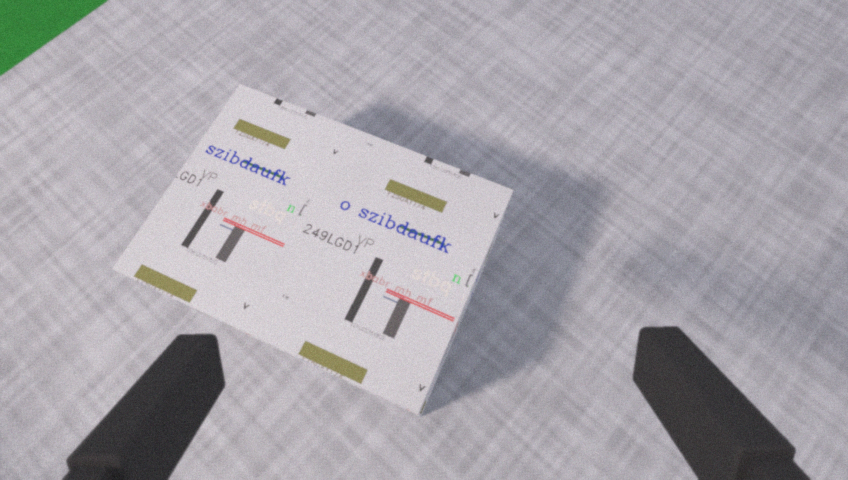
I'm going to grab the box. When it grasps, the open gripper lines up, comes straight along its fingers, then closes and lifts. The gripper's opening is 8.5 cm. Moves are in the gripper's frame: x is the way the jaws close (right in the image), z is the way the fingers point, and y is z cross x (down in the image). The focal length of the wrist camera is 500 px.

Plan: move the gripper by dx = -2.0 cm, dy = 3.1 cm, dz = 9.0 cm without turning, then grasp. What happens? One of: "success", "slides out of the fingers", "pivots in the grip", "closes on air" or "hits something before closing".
hits something before closing

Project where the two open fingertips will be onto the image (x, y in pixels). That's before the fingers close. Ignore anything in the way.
(268, 301) and (482, 298)

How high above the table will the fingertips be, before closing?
5.8 cm

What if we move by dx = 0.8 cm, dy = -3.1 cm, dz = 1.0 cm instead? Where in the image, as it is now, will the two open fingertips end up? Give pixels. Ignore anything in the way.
(257, 200) and (675, 193)

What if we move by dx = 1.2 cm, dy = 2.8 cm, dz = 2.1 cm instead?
(313, 406) and (635, 402)

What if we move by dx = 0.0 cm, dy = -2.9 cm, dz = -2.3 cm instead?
(133, 279) and (721, 269)

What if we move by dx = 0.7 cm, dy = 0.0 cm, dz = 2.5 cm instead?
(288, 304) and (623, 298)

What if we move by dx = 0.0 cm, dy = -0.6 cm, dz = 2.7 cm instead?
(259, 281) and (595, 275)

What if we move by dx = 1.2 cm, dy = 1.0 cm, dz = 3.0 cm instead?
(315, 330) and (630, 325)

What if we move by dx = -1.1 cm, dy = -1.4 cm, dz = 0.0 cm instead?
(158, 299) and (589, 292)
